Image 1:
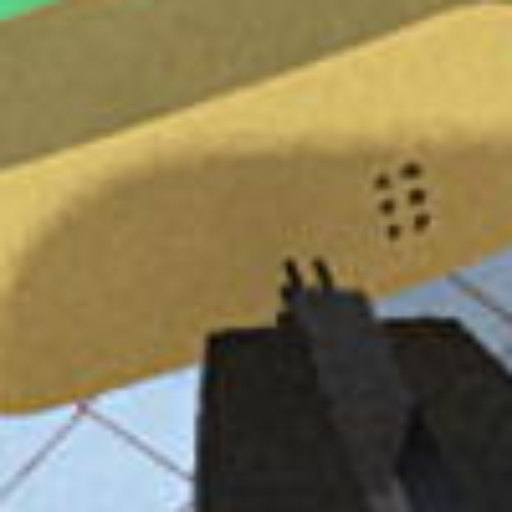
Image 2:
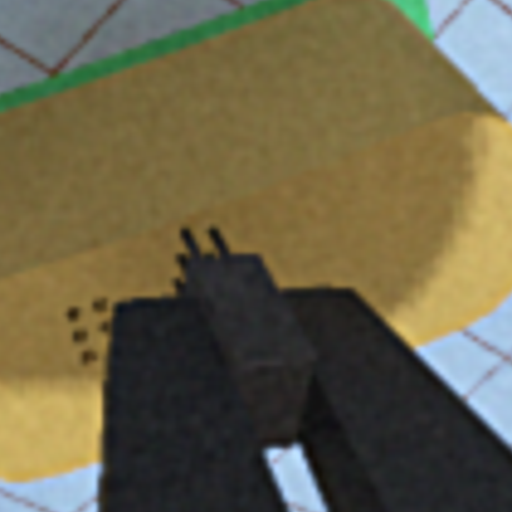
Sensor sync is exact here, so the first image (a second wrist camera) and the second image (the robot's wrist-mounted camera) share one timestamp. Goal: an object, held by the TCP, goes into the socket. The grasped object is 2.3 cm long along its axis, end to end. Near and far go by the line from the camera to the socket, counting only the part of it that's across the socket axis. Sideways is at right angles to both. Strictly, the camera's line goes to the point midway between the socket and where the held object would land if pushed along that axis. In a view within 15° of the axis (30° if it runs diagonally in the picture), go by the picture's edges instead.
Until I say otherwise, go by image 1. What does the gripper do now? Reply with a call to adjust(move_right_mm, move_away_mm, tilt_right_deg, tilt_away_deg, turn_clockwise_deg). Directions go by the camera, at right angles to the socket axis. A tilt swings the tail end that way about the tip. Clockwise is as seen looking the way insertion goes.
adjust(10.9, -2.2, 1, 0, -20)
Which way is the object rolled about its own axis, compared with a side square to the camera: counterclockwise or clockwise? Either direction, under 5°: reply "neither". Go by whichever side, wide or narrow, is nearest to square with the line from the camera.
Clockwise
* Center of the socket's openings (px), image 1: [403, 203]
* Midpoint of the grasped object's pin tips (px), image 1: [299, 289]
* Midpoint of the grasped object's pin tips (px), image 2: [195, 256]
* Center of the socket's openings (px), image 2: [95, 331]
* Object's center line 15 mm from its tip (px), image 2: [242, 351]
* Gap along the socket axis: 0.2 mm
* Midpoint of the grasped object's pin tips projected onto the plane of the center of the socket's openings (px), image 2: [194, 255]
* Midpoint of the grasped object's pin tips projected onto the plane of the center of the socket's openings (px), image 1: [299, 288]
